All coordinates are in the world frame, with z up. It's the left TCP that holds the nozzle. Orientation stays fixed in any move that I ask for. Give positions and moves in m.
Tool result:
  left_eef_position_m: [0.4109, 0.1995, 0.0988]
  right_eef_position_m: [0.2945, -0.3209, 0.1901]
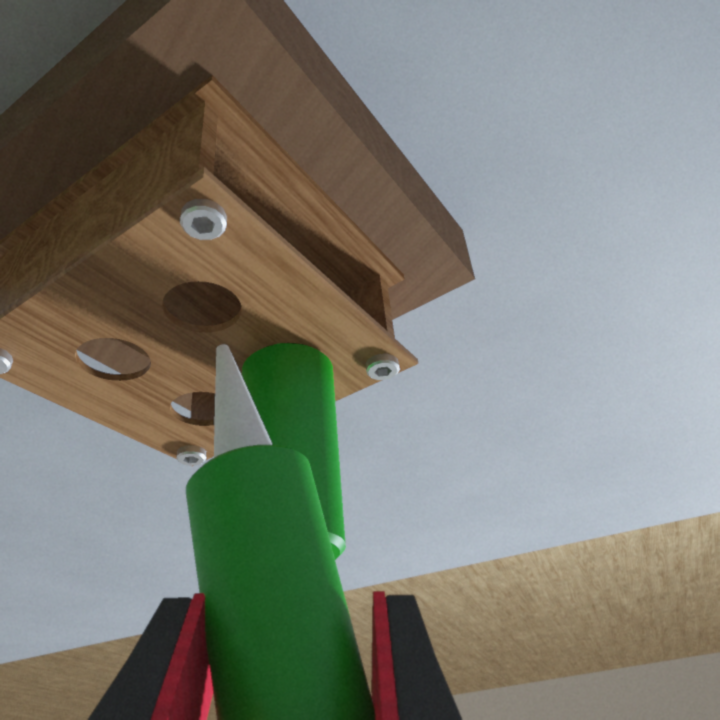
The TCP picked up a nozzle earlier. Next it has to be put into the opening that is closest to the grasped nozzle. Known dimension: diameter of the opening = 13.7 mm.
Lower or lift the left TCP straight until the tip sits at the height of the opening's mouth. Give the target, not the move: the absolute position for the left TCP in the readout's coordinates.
[0.4109, 0.1995, 0.0891]

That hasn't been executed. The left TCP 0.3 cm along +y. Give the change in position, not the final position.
[0.0000, 0.0030, 0.0000]
